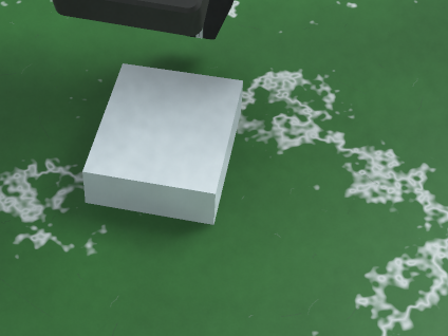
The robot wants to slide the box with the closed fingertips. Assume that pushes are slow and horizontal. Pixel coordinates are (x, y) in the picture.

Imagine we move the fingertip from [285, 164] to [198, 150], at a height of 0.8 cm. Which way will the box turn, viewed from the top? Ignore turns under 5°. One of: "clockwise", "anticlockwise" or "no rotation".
no rotation
